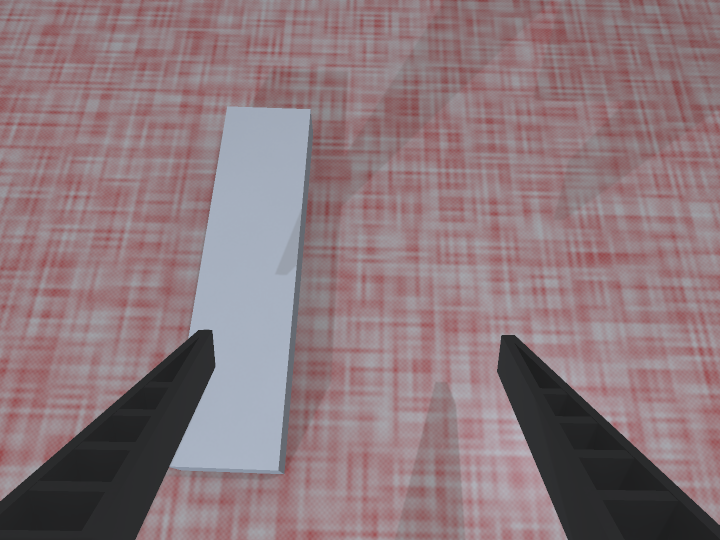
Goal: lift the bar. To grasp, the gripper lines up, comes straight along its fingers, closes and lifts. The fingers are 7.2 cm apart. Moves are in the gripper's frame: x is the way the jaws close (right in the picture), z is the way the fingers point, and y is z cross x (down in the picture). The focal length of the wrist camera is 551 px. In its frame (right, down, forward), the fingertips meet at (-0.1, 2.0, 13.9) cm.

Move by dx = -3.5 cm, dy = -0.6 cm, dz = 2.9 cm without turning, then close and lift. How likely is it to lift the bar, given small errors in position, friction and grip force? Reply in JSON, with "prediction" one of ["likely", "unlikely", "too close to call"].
{"prediction": "too close to call"}

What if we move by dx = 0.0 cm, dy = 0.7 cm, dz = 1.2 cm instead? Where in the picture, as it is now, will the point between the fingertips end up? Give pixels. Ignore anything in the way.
(356, 353)

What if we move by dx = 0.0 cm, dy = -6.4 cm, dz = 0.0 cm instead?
(361, 82)

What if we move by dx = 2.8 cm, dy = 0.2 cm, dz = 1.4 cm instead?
(457, 334)

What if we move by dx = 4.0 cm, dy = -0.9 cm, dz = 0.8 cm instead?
(510, 307)

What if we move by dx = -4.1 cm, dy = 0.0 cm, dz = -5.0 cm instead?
(112, 492)
